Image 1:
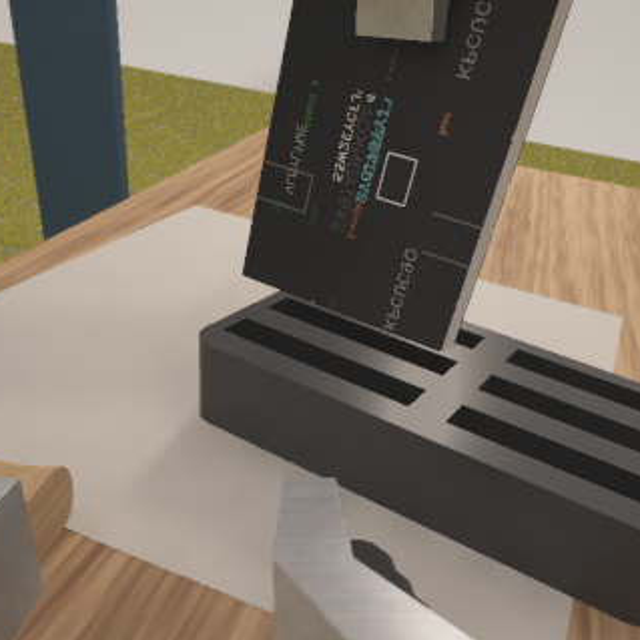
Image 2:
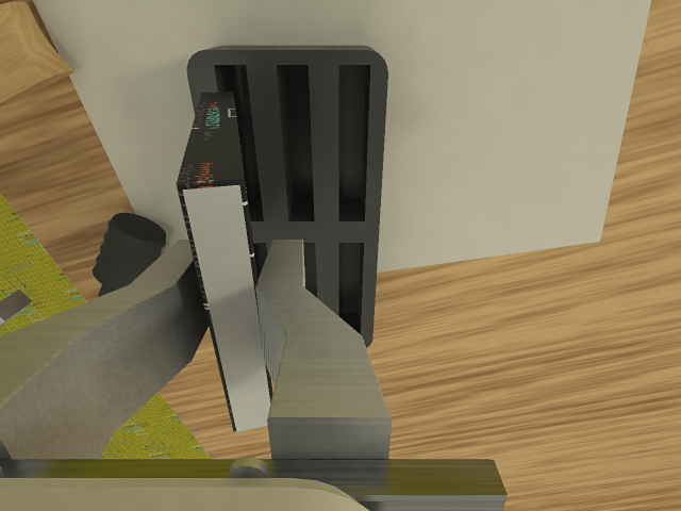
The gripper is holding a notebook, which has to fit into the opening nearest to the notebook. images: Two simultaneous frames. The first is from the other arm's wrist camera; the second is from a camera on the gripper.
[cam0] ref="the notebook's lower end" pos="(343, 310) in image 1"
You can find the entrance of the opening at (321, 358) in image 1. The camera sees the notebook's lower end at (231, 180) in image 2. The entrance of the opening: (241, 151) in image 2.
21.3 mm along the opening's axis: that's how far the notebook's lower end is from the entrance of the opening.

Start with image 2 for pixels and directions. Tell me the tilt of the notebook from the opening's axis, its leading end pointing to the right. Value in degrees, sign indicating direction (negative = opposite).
-14
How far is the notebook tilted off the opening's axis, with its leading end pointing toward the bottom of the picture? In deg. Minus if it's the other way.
0
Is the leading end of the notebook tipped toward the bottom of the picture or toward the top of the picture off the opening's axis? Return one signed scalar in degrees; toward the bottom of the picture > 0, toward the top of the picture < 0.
0
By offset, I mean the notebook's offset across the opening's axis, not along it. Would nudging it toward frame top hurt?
No
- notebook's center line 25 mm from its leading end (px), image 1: (364, 232)
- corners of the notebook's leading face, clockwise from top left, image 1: (243, 275), (262, 274), (452, 347), (439, 351)
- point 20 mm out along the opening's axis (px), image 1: (327, 306)
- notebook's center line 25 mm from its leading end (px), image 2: (232, 201)
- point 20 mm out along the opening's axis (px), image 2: (232, 164)
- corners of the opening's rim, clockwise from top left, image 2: (213, 64), (246, 64), (263, 221), (237, 221)
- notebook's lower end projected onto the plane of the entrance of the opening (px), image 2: (240, 165)
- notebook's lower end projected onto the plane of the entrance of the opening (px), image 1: (335, 367)
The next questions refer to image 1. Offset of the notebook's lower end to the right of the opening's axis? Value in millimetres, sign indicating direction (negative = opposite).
5.6
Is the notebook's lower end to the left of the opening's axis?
no
